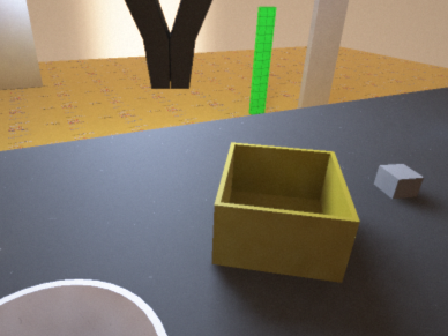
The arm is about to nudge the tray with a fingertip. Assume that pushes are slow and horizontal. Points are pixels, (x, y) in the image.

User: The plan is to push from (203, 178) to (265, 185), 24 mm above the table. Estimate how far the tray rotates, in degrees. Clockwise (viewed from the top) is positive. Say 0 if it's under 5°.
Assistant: 28
